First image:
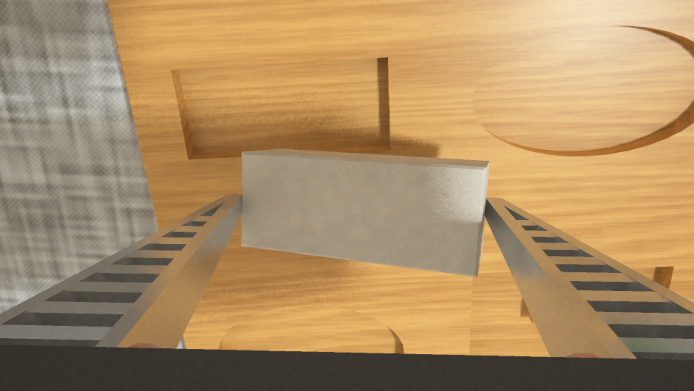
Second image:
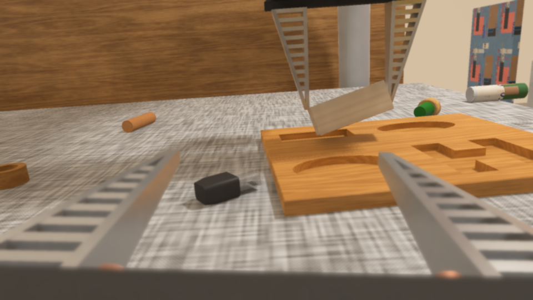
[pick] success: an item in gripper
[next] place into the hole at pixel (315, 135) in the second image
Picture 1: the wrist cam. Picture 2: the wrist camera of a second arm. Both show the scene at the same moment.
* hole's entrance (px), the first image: (283, 110)
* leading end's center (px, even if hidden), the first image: (376, 197)
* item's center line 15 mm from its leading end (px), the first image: (360, 206)
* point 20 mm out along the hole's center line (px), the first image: (270, 128)
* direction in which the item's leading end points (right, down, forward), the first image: [0.31, -0.13, 0.94]
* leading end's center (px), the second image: (353, 122)
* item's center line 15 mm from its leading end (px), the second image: (347, 103)
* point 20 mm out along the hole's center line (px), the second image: (315, 110)
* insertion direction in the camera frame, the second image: [0.07, 0.96, 0.26]
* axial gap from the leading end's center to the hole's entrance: 12.2 mm
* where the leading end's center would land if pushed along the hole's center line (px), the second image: (353, 138)
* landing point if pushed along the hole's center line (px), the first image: (375, 181)
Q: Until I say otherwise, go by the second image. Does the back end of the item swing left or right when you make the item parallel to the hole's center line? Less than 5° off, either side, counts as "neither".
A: right
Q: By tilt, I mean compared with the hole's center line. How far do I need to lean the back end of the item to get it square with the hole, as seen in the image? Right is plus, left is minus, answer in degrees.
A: 18.6°
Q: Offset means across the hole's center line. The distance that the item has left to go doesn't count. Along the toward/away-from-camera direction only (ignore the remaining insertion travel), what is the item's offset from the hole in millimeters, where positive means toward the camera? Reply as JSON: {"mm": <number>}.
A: {"mm": 15.1}
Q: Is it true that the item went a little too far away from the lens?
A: No
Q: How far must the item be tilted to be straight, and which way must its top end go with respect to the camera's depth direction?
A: 10.4 degrees, top end toward the camera
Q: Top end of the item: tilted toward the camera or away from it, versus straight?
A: Away
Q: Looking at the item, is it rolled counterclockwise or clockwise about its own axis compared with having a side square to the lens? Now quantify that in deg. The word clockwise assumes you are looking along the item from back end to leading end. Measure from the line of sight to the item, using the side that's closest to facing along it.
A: 11.9° counterclockwise
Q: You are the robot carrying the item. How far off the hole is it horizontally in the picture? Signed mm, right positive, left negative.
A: +29.2 mm
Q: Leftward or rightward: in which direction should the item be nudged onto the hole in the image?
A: Leftward
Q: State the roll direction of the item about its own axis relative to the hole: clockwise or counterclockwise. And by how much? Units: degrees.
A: 3.4° clockwise
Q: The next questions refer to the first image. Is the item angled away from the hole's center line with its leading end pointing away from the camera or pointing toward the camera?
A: away
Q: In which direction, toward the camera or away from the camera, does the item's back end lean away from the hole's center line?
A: toward
